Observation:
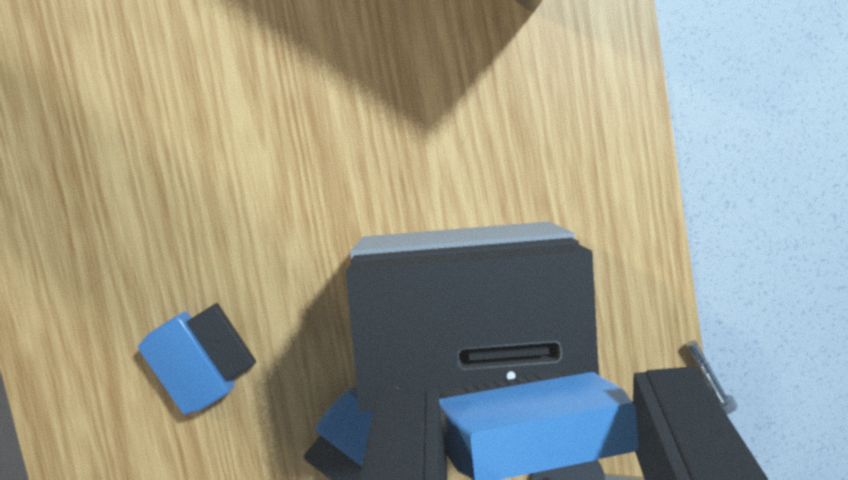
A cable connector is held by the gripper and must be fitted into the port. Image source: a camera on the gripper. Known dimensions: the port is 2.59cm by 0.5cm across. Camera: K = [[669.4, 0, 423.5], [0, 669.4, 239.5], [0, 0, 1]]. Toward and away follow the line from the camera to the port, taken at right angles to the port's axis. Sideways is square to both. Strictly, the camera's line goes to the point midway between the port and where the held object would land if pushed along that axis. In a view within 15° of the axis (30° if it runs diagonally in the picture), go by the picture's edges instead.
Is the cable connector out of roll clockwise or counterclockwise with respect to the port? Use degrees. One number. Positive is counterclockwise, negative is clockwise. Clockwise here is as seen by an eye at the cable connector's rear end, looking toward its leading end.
1
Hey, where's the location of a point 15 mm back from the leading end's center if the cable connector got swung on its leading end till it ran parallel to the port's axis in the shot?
(508, 418)
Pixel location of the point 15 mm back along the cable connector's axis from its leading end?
(525, 414)
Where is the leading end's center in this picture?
(499, 391)
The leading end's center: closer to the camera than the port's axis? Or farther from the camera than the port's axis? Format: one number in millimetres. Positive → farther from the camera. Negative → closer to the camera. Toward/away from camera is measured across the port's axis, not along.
-3.5
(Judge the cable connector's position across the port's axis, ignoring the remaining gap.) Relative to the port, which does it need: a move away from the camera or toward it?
away
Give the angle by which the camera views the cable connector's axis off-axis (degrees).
24
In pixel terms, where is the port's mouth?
(509, 355)
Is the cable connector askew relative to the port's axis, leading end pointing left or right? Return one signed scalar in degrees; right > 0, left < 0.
-12
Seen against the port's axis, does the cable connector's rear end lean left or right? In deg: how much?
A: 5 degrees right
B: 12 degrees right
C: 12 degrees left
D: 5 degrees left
B
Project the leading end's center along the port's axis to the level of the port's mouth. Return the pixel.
(485, 350)
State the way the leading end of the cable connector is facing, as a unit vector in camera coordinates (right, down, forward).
[-0.21, -0.06, 0.98]
